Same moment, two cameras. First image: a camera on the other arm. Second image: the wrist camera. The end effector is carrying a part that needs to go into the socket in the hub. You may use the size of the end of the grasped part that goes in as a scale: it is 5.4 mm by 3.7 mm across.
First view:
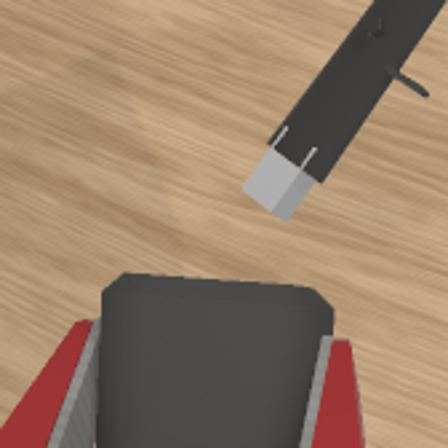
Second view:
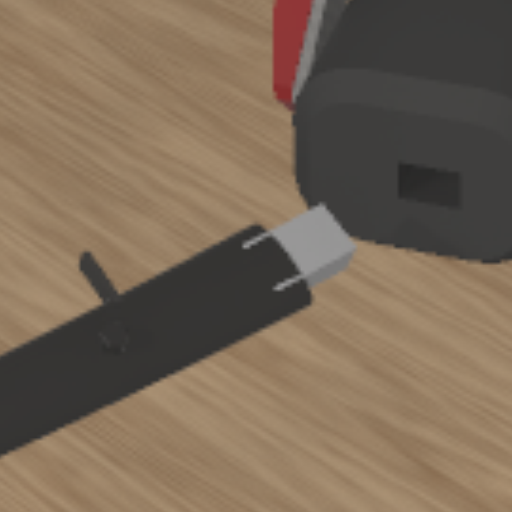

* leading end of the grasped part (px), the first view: (263, 205)
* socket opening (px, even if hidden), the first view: (208, 281)
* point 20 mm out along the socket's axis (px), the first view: (217, 112)
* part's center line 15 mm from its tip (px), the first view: (337, 102)
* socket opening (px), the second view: (428, 185)
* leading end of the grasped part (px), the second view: (335, 235)
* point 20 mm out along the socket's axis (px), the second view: (366, 327)
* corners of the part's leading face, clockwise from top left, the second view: (322, 203), (357, 247), (348, 267), (314, 223)
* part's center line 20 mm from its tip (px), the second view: (153, 330)
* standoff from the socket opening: 9.2 mm
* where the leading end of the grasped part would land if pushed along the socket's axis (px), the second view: (365, 174)
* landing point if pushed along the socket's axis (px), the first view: (260, 284)
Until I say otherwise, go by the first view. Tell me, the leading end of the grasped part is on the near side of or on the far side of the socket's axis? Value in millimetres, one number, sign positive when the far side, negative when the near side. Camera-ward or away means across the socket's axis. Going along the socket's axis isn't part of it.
-1.6
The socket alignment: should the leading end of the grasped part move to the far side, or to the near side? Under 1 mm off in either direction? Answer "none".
far side
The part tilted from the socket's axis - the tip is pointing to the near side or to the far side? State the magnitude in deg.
10° to the far side
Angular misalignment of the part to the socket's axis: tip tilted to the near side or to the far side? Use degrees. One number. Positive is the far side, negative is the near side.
10
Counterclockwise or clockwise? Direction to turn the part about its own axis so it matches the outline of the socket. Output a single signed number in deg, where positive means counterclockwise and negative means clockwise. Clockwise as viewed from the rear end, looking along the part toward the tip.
22
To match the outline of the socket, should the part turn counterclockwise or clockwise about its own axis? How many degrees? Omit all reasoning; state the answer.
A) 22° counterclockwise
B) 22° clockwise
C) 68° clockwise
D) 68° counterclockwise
A
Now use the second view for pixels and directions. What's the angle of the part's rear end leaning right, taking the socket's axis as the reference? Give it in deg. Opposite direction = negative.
-32
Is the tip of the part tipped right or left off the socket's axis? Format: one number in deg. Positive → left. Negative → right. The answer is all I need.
-32
